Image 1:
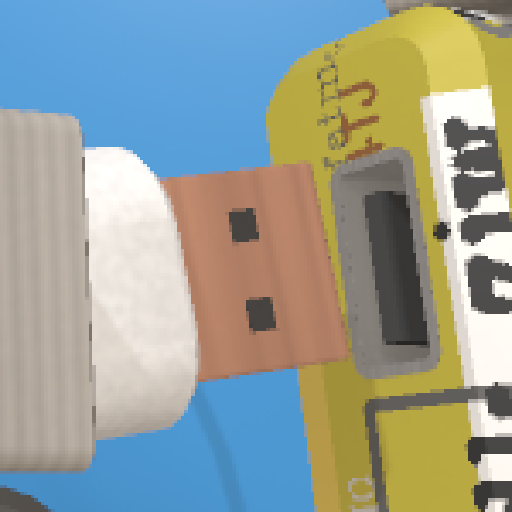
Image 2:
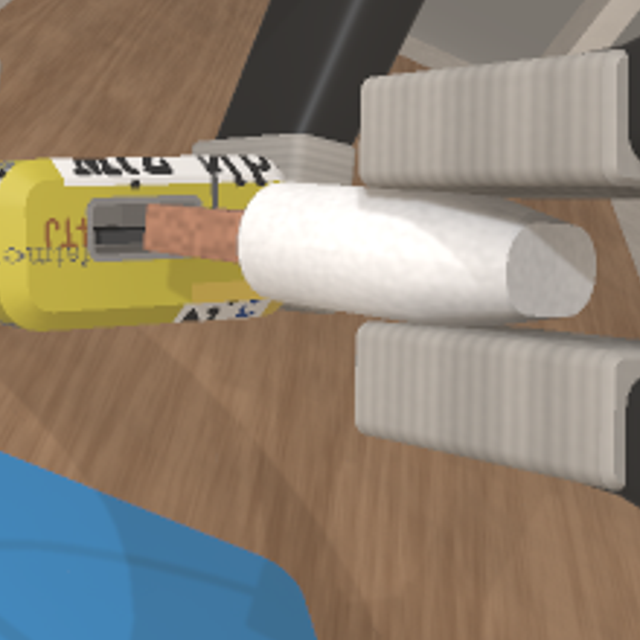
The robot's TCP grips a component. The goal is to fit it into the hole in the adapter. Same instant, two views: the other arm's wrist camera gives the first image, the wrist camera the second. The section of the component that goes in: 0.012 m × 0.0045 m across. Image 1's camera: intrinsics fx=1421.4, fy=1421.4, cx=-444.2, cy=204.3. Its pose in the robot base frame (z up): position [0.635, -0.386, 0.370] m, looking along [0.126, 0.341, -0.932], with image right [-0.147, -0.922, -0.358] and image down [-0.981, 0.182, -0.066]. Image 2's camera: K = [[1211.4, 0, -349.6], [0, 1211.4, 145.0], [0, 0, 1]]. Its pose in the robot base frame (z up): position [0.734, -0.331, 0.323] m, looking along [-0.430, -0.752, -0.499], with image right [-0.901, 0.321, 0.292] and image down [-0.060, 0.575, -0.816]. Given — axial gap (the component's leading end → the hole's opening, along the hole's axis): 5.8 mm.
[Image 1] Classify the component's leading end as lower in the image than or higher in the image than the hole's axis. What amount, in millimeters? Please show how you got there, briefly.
Leading end at (306, 262), hole at (383, 263)
Gap along the axis ≈ 5.8 mm
Pushed straight in, it lands at (383, 267)
Its miss has a component of 3.9 px down in the image
Scale that way ≈ 16.02 px/mm
Offset = 3.9 / 16.02 = 0.2 mm
So: lower, 0.2 mm
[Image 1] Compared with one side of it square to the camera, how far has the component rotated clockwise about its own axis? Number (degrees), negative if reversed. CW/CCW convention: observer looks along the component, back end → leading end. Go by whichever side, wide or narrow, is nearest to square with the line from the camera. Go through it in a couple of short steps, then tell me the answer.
Across its leading end, its midline runs from (287, 167) to (326, 360)
Square to the camera, that would run from (288, 166) to (325, 360)
So it's rolled about 1° counterclockwise
So: -1
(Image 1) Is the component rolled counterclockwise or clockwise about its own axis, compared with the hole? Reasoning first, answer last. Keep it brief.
Across its leading end, its midline runs from (287, 167) to (326, 360)
Matched to the hole, that would run from (281, 168) to (332, 359)
So it's rolled about 5° clockwise
So: clockwise
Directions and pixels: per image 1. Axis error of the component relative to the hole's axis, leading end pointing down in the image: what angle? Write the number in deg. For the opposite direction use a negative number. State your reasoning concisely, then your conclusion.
Leading end at (306, 262)
10 mm back along its center line: (164, 282)
If it were straight, that would be at (168, 254)
The difference has a component of 27.9 px down in the image
At about 16.78 px/mm, that's 27.9 / 16.78 = 1.7 mm
Its back end leans asin(1.7 / 10) = 10° that way, so its leading end points up in the image
So: -10
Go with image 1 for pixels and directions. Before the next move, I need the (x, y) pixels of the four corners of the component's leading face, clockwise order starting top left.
(262, 173), (313, 160), (354, 358), (299, 361)
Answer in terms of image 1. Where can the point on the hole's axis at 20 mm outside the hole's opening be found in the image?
(107, 246)
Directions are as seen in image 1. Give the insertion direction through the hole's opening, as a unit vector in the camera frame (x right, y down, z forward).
[0.96, 0.06, 0.26]
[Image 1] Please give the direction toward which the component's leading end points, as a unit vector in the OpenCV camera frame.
[0.97, -0.11, 0.23]
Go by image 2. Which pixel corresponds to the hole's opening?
(146, 227)
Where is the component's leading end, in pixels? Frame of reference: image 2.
(188, 229)
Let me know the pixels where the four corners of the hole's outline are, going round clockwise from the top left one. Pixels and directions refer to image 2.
(92, 205), (196, 201), (198, 250), (94, 254)
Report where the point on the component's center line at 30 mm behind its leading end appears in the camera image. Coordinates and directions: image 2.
(516, 266)
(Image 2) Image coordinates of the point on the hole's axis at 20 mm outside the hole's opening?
(300, 233)
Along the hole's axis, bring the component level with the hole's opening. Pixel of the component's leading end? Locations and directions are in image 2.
(148, 227)
